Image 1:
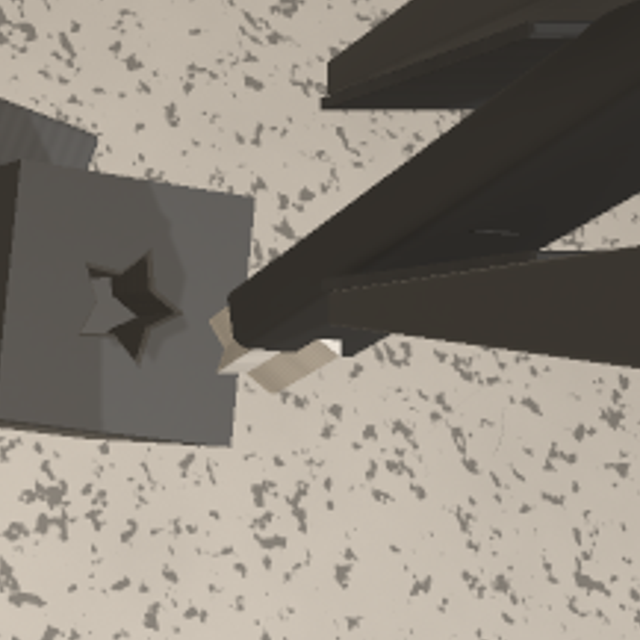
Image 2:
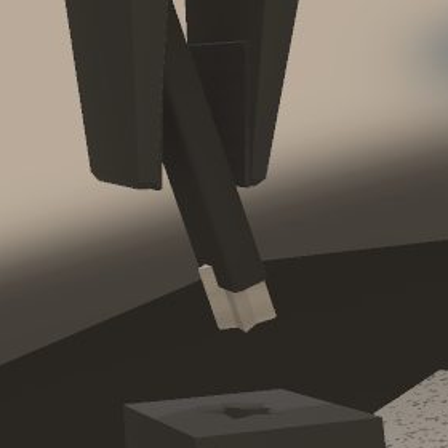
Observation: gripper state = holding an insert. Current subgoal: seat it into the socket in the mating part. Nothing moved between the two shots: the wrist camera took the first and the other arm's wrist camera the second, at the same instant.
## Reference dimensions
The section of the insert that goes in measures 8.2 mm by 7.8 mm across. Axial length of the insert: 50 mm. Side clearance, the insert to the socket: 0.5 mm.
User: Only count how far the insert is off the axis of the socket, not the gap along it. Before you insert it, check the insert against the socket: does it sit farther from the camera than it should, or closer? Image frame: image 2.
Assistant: Farther
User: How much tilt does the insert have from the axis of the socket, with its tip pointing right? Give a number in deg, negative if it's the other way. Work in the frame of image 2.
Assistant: 14
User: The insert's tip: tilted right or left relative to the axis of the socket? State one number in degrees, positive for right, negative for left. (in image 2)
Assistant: 14
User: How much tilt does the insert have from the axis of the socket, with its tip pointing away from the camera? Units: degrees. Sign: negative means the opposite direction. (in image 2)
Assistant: 17
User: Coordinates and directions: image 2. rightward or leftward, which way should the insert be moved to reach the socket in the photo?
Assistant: leftward
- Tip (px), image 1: (249, 350)
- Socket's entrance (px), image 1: (127, 305)
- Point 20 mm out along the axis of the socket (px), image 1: (287, 288)
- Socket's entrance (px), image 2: (243, 410)
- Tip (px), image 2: (248, 319)
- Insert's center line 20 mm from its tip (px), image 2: (202, 184)
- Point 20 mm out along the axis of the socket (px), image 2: (230, 254)
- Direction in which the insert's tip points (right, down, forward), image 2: [0.33, 0.94, 0.05]
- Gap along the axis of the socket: 11 mm
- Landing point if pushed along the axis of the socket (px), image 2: (255, 402)
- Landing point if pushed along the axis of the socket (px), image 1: (166, 354)
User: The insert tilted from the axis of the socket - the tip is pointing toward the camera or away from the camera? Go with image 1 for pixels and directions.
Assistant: Away
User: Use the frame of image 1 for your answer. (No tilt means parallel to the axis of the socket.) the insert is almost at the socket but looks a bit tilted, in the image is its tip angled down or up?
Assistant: its tip is angled down.
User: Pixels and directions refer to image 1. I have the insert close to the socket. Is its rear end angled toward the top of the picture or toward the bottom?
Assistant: Top
